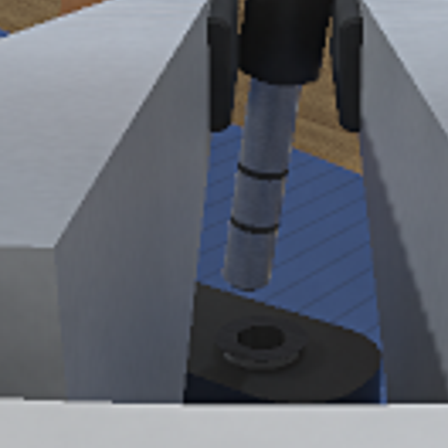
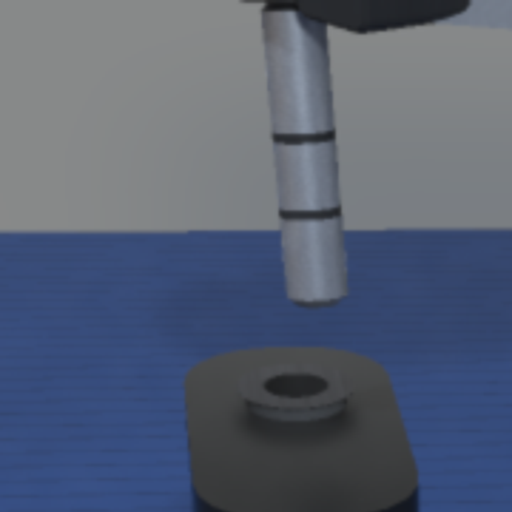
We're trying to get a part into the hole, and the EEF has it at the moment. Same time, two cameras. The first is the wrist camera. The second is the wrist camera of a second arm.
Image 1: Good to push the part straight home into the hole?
Not yet. Tilt the part's rear end 8 degrees left and 3 degrees away from the camera, pivoting on its tip. Shift the part 2.1 mm right and 1.7 mm away from the camera. Then guide it straight in.

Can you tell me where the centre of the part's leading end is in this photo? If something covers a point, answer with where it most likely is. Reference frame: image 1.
[245, 283]

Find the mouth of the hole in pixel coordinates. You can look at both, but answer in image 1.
[261, 337]

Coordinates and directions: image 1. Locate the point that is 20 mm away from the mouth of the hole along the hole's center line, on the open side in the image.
[260, 202]

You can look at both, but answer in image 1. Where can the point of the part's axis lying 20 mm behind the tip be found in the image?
[266, 144]

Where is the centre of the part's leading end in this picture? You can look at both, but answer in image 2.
[318, 303]

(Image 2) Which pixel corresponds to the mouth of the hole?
[295, 385]

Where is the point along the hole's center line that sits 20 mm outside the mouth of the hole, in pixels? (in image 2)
[288, 200]

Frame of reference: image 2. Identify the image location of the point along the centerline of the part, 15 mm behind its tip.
[305, 155]

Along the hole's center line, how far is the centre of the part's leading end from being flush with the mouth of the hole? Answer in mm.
9.3 mm

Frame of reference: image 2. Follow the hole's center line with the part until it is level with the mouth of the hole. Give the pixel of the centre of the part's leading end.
[321, 387]

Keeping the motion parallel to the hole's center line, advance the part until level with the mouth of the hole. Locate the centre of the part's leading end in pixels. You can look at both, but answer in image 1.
[246, 344]

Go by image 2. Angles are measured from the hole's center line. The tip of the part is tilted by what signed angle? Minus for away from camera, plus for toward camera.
+8°

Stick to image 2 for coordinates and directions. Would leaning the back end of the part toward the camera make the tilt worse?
No
